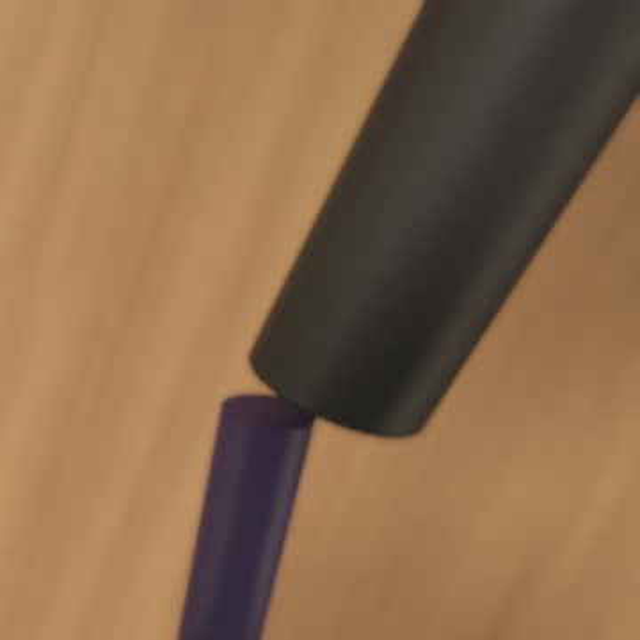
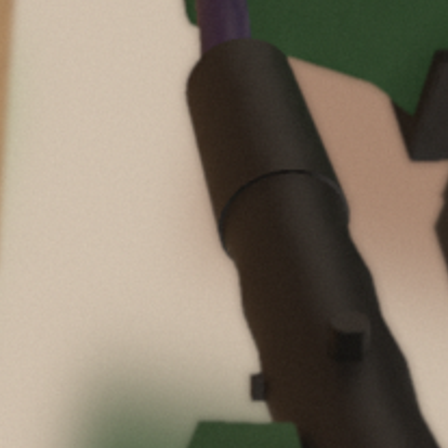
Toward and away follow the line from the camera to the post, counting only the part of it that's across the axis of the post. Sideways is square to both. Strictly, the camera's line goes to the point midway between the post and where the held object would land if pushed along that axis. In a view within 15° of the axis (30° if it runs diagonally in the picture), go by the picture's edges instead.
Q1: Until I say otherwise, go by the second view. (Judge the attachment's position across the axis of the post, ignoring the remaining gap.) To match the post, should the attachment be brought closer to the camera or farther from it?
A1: Farther
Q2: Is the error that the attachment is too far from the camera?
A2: No
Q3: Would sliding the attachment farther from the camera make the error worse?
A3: No
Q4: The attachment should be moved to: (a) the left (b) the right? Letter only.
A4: a
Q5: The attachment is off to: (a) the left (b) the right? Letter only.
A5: b
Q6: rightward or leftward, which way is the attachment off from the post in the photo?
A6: rightward
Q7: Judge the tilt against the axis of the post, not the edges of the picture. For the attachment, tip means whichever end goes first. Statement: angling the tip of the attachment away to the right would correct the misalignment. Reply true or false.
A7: true
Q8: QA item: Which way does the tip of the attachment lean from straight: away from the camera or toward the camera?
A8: The tip leans 13° away from the camera.
